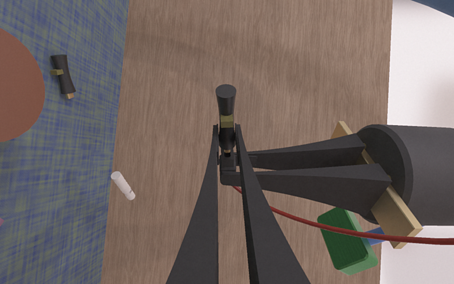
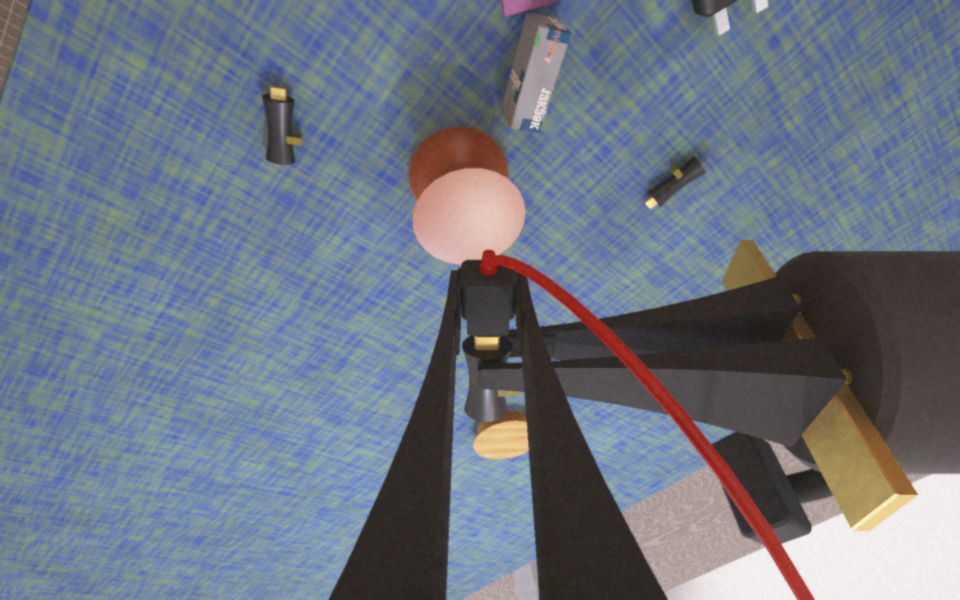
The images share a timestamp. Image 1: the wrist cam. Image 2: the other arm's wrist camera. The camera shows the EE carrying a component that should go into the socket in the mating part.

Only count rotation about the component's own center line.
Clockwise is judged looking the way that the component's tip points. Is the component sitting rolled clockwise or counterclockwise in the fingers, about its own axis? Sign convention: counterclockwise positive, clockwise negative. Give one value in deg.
0
